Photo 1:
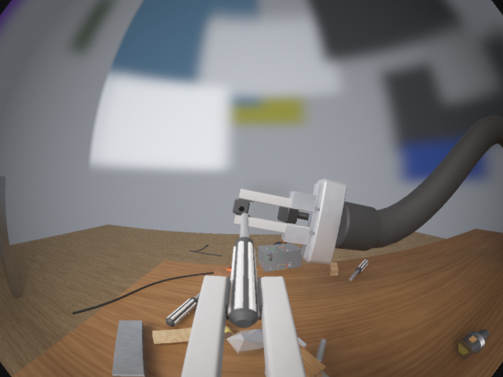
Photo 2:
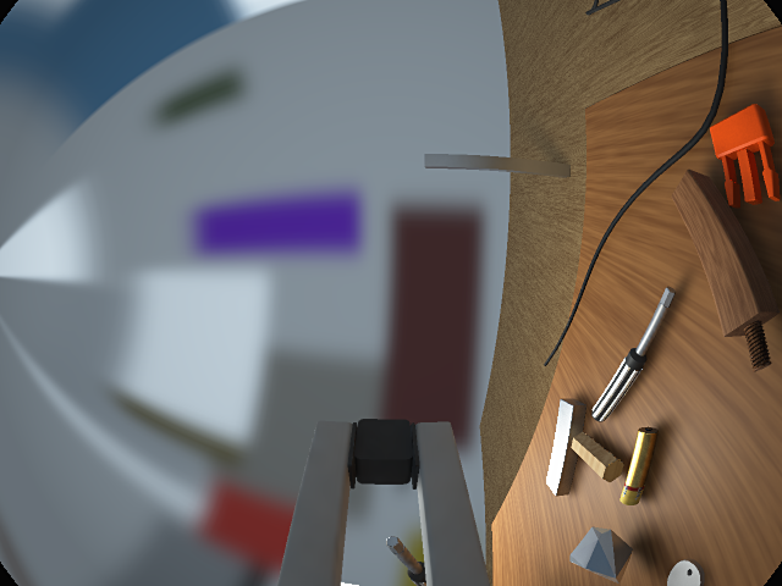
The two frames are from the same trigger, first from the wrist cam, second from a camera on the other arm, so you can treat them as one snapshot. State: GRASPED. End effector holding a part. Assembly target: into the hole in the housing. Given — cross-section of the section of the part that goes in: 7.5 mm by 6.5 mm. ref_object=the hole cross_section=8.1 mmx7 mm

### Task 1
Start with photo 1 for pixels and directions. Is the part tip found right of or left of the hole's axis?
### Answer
right
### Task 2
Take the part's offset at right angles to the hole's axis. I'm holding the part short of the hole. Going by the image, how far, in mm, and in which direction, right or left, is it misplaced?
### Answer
2.1 mm, right
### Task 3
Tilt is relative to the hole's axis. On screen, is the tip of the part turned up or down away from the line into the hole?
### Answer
up
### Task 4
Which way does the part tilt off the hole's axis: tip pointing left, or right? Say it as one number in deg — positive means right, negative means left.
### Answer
2
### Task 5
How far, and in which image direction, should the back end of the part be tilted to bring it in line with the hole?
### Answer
2° to the right
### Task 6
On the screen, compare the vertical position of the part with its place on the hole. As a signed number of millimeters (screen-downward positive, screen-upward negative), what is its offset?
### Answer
+2.5 mm
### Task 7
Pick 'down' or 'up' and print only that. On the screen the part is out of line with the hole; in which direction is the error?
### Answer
down
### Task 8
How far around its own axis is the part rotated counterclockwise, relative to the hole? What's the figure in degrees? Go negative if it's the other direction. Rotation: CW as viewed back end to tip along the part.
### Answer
-6
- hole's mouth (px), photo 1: (241, 209)
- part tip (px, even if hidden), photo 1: (244, 215)
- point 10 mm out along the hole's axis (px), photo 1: (241, 209)
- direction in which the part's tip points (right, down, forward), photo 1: [-0.02, -0.30, 0.95]
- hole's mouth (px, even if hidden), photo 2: (389, 468)
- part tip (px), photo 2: (391, 541)
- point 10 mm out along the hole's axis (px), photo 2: (389, 483)
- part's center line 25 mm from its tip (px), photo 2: (406, 557)
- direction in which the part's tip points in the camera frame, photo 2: [-0.32, -0.91, -0.24]
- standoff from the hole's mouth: 61.6 mm
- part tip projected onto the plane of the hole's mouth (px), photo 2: (395, 473)
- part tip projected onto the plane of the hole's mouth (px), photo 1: (243, 211)
